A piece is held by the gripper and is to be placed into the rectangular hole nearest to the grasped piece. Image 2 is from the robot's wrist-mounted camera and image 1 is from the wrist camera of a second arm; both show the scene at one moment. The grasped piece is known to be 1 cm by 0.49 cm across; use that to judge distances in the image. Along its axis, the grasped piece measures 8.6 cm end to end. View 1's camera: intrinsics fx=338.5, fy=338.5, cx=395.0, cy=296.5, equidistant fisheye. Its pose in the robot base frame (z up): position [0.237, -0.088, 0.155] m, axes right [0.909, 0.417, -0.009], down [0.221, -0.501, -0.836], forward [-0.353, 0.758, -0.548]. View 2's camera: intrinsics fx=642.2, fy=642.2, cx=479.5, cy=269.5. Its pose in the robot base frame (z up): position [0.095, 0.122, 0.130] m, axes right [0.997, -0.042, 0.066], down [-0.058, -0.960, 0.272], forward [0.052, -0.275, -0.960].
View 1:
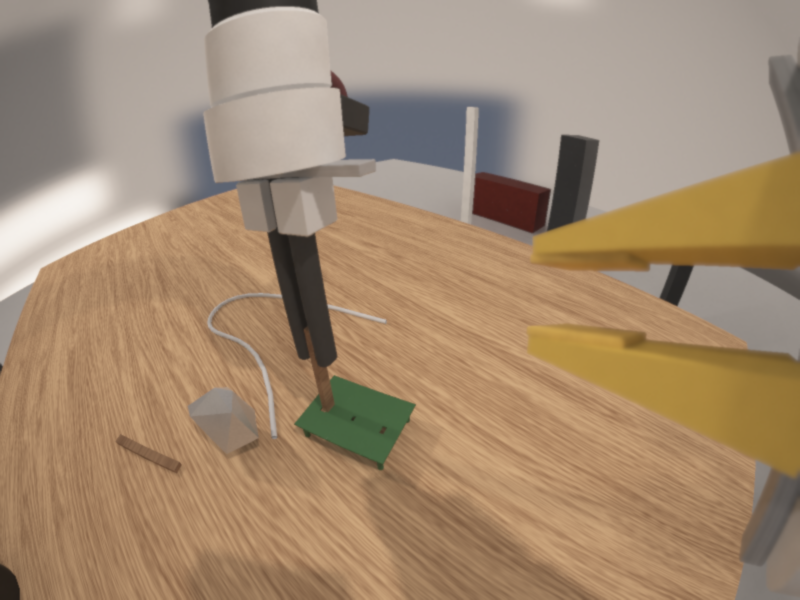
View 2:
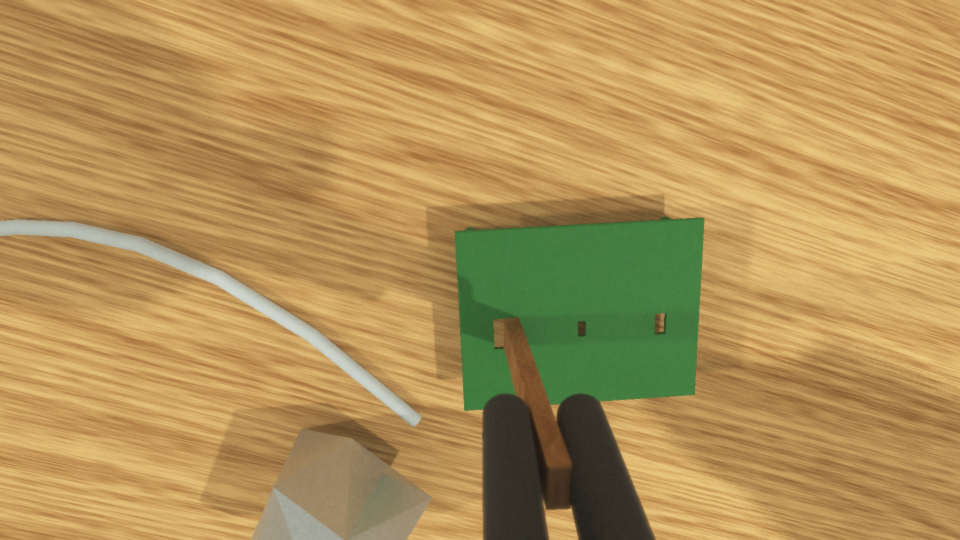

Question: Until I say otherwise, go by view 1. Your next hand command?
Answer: Turn the piece 2 degrees counterclockwise, as seen from its back end. Move the piece 3 mm left and 2 mm to the far side. Then guide it straight in.
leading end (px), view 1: (329, 407)
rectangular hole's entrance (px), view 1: (325, 406)
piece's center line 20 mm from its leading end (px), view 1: (325, 391)
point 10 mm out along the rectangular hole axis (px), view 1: (323, 399)
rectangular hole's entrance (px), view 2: (502, 334)
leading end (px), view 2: (511, 331)
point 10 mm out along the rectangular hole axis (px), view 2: (505, 345)
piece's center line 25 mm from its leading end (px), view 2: (520, 363)
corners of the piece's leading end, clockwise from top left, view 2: (503, 317), (518, 317), (518, 345), (503, 346)
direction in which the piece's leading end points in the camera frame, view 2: [-0.07, -0.27, 0.96]
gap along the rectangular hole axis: 0 mm
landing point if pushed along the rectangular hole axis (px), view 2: (511, 331)
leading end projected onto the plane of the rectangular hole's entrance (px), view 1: (329, 407)
